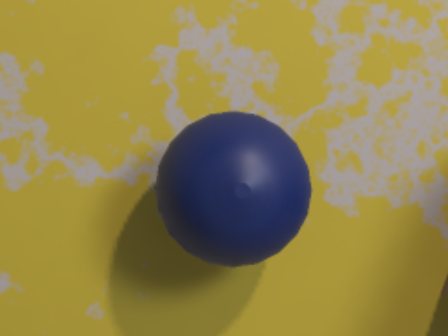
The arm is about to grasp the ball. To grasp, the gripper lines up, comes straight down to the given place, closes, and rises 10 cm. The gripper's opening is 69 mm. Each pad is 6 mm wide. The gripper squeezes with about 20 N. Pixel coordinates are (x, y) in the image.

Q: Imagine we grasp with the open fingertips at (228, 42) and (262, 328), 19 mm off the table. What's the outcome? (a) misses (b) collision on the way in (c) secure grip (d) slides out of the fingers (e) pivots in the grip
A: c
